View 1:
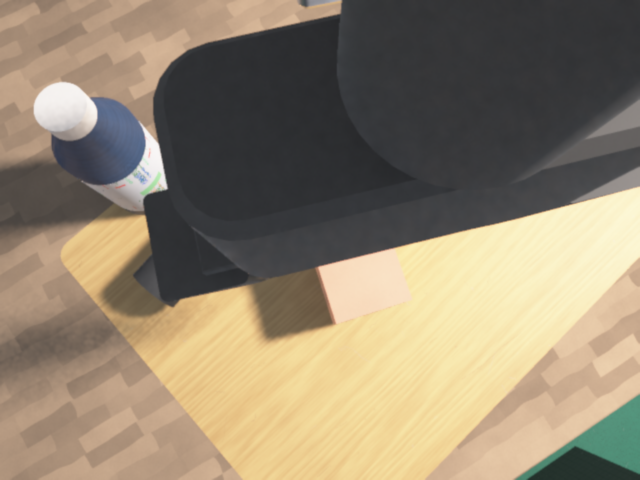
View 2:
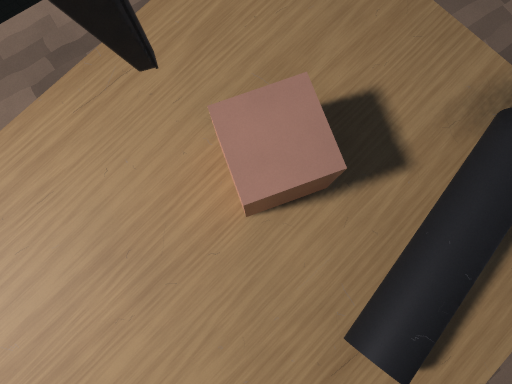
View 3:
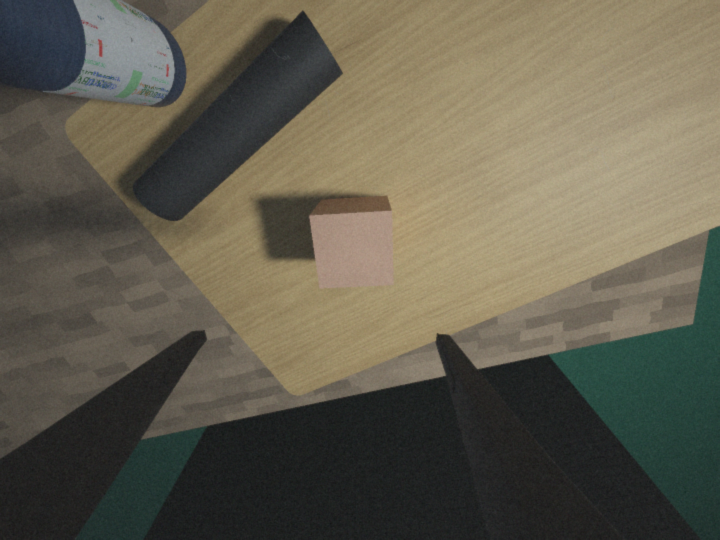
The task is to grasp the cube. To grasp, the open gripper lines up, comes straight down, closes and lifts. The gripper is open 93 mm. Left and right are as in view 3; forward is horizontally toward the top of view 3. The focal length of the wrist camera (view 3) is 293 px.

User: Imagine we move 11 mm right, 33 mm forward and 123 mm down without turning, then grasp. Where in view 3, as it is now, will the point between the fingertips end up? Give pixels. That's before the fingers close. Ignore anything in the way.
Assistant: (357, 197)

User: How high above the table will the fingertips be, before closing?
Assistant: 34 mm

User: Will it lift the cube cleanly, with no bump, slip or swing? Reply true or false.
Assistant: false
